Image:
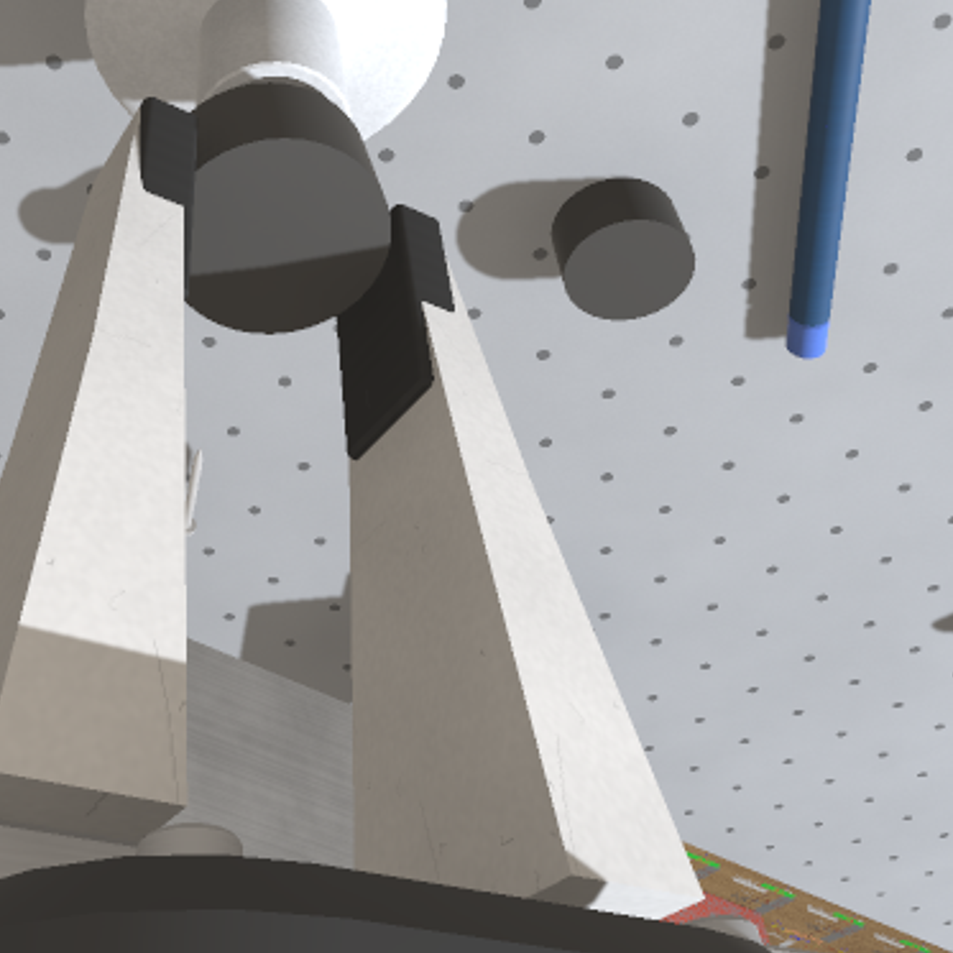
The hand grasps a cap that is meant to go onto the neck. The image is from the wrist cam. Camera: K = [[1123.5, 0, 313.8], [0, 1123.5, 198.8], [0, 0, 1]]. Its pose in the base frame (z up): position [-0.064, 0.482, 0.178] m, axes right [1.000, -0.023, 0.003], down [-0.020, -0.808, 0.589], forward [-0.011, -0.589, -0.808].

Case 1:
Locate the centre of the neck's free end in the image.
(273, 130)

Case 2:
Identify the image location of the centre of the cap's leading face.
(264, 177)

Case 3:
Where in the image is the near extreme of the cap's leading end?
(257, 81)

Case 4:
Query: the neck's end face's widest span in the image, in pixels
157 px

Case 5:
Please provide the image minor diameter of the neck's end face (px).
127 px

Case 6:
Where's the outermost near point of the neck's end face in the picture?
(270, 63)

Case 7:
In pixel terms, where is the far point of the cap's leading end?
(270, 264)

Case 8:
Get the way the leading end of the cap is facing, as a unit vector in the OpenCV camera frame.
[-0.14, -0.51, 0.85]

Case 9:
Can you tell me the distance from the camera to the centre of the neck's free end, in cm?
13.9 cm

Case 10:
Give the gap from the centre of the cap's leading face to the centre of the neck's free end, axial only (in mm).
8.6 mm

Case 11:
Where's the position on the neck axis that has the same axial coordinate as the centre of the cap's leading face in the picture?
(276, 173)

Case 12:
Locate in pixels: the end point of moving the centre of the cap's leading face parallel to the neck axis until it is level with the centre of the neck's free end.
(262, 134)

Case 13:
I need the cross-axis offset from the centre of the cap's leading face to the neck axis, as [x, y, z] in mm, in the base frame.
[1.5, 0.6, -0.1]

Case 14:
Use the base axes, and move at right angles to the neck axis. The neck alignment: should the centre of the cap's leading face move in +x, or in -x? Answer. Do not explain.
+x

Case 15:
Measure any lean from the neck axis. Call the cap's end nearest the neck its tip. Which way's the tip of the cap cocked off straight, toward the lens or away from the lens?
Away

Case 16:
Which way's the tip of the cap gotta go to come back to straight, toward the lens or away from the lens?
Toward

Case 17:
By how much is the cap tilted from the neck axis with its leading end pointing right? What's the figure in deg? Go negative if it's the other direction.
-5

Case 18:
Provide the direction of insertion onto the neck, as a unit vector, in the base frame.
[-0.06, 0.06, -1.00]

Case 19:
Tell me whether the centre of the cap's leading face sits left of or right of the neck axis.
Left

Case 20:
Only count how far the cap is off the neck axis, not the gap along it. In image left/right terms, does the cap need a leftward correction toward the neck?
No
